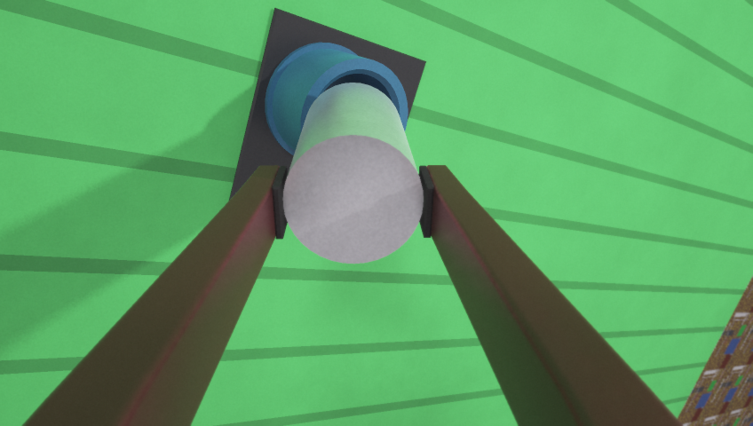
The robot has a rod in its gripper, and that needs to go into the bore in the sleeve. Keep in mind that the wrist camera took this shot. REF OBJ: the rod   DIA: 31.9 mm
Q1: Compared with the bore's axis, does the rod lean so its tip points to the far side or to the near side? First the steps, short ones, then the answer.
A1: Tip at (353, 131)
50 mm back along its center line: (353, 189)
If it were straight, that would be at (444, 180)
The difference has a component of 62.8 px to the near side
At about 3.17 px/mm, that's 62.8 / 3.17 = 19.8 mm
Its tail end leans asin(19.8 / 50) = 23° that way, so its tip points to the far side
Final answer: far side
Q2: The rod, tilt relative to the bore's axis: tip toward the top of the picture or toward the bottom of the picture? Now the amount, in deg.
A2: up, 14°
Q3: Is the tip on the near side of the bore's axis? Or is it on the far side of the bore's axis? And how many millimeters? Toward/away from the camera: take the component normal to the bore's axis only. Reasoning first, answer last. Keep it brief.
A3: Tip at (353, 131), bore at (357, 121)
Gap along the axis ≈ 10.4 mm
Pushed straight in, it lands at (339, 124)
Its miss has a component of 14.6 px to the near side
Scale that way ≈ 2.5 px/mm
Offset = 14.6 / 2.5 = 5.8 mm
Final answer: near side, 5.8 mm
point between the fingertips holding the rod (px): (353, 189)
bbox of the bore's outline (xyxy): [315, 74, 395, 164]
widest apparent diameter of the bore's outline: 92 px
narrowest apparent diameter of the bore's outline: 78 px
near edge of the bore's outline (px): (320, 101)
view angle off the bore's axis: 31°
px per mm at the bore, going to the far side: 2.5
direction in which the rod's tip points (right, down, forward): [-0.04, -0.42, 0.91]
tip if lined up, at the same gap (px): (371, 128)
